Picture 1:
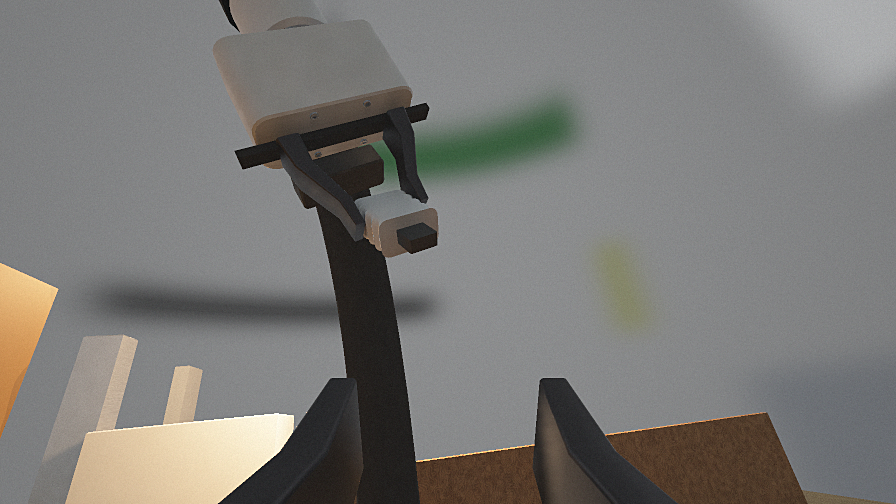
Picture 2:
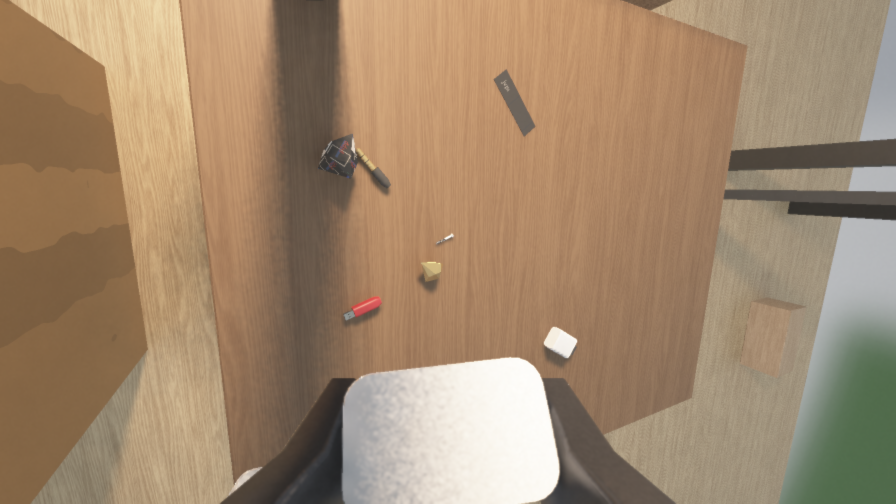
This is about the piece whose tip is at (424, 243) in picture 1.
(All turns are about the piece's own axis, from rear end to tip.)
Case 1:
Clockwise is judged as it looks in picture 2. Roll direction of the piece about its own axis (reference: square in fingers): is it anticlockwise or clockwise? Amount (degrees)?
anticlockwise, 6°

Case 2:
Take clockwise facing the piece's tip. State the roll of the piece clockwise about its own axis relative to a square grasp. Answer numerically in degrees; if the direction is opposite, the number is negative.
6
